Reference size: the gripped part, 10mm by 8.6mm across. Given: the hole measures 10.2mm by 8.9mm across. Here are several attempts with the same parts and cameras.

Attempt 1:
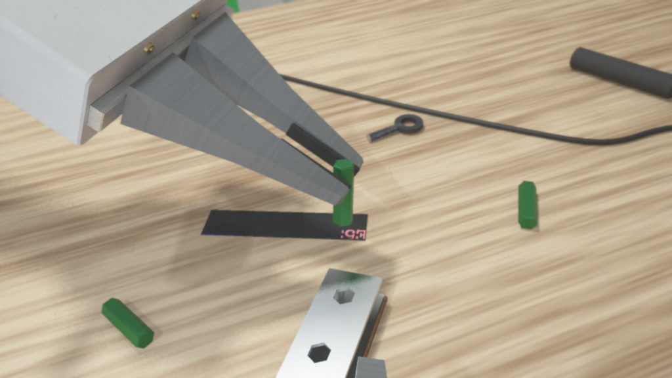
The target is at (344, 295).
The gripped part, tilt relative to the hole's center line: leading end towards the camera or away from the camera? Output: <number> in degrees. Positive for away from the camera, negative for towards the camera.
-6
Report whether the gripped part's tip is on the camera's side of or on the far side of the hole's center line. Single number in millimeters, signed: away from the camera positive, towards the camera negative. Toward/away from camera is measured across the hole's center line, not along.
30.2
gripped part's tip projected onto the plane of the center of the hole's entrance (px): (347, 246)

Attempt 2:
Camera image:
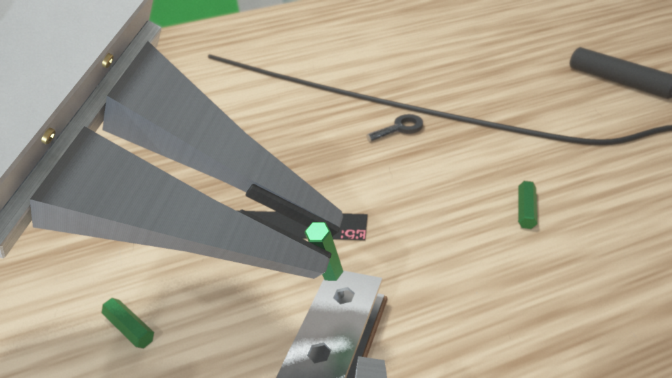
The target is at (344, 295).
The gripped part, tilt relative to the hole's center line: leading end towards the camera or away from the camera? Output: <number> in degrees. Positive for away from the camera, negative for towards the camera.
13
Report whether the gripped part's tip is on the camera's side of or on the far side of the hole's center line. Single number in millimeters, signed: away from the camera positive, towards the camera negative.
-5.3
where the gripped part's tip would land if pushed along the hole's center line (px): (339, 306)

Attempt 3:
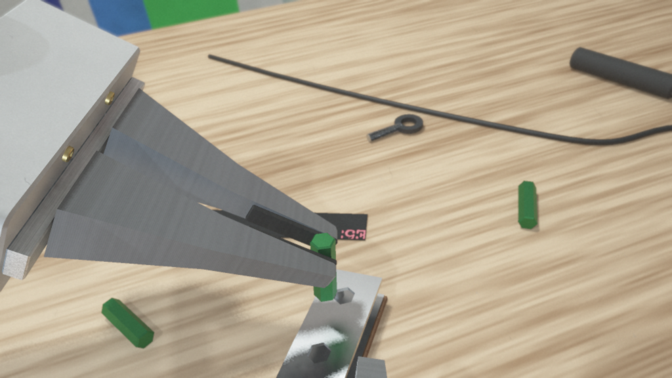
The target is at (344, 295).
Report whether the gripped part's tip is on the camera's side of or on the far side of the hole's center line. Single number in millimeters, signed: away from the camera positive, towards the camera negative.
-7.6
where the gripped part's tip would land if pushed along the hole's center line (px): (329, 312)

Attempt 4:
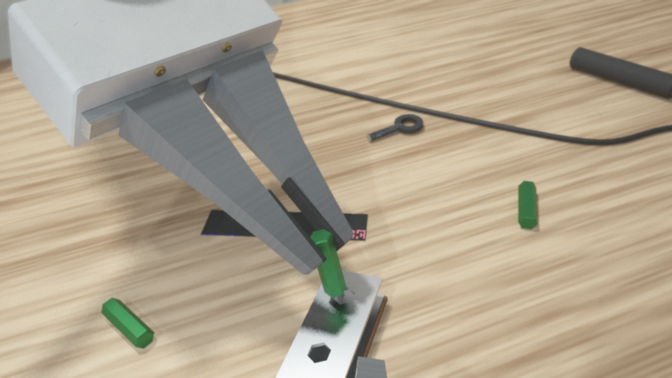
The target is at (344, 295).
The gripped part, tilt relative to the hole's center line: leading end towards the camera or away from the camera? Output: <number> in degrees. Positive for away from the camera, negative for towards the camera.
-7
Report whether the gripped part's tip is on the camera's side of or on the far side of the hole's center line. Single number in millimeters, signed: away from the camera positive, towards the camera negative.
-0.5
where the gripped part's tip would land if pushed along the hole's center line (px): (337, 297)

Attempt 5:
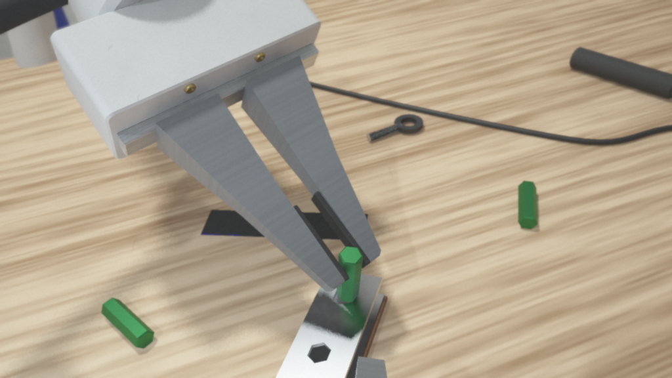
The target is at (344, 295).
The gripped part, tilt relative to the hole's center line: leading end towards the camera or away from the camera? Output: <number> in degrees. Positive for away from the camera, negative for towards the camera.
12
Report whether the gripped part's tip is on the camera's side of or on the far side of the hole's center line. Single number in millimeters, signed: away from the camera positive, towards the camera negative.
-0.3
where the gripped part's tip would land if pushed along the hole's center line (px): (347, 295)

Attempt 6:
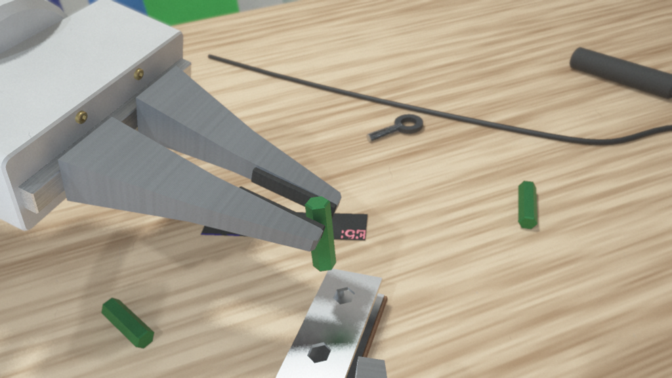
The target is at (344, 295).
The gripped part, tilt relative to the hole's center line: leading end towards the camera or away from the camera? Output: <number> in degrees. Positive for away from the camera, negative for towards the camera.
-8
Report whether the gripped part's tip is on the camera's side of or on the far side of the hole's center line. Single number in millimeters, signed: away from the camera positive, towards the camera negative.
-1.3
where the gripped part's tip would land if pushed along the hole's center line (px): (332, 300)
